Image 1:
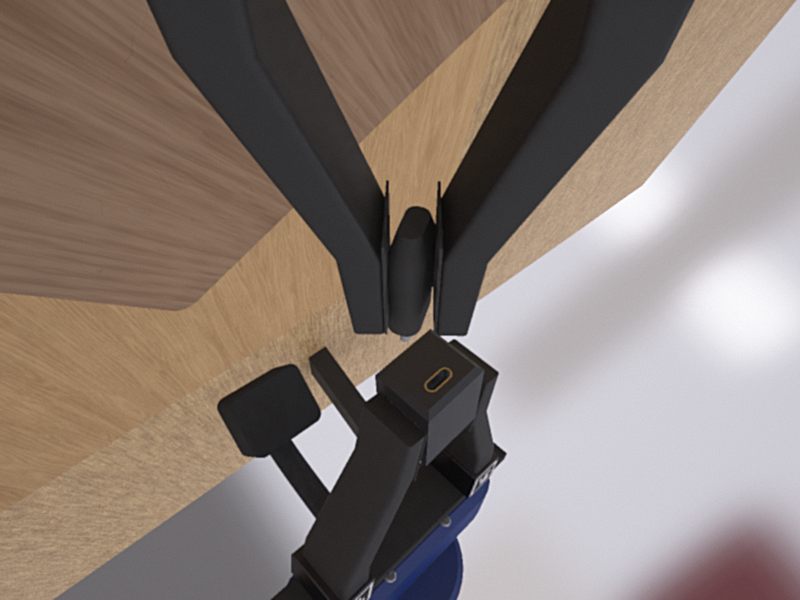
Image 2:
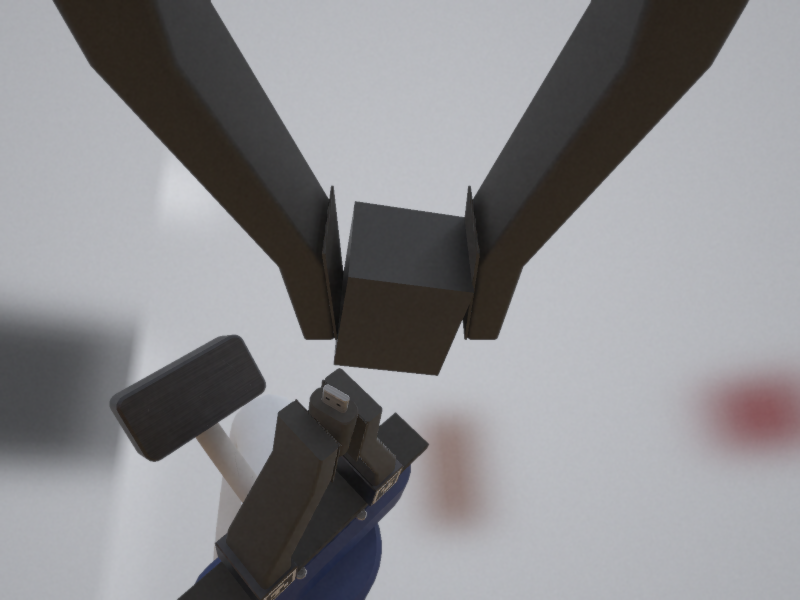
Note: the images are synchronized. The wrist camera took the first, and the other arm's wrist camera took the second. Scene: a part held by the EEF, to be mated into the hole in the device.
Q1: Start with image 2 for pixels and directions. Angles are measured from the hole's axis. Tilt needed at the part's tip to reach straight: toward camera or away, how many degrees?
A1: Away, 2°

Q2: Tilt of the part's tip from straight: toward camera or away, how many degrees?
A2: Toward, 2°

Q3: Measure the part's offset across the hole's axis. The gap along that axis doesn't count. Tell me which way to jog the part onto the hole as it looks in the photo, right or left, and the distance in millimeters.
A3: Right, 7.7 millimeters

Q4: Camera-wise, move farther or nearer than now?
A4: Farther
